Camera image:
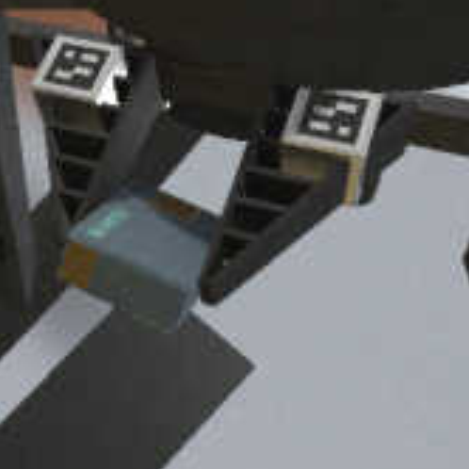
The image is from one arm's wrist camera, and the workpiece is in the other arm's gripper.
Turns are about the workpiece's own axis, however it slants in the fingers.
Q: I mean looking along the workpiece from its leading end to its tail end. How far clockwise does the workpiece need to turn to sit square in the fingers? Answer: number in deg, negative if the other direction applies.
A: -11
